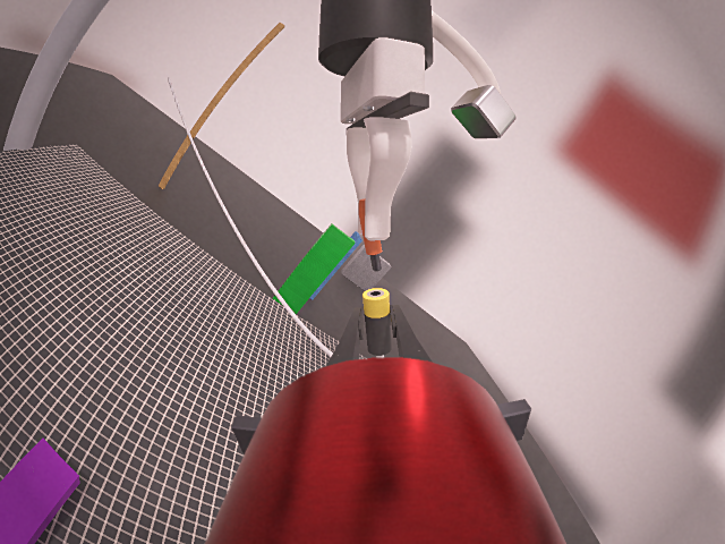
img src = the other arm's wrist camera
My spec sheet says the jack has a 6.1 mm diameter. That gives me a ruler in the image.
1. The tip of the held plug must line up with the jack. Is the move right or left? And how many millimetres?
2 mm left
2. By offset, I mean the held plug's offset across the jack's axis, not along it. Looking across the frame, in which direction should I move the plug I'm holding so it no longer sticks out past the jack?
To the left.
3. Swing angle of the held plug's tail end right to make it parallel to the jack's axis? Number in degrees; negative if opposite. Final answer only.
6
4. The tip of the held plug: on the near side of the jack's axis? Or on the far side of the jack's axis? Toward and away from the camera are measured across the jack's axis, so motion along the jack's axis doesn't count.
Far side
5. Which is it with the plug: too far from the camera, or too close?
Too far from the camera, 5 mm.
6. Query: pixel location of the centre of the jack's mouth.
(375, 293)
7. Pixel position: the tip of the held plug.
(377, 270)
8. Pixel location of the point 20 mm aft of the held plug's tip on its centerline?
(371, 237)
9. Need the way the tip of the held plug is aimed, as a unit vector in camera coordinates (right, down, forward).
[0.18, 0.91, 0.36]
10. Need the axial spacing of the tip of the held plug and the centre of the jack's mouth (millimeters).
13
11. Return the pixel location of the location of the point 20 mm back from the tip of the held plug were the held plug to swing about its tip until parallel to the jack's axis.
(374, 236)
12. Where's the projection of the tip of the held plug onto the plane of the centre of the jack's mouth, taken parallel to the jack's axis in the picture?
(378, 289)
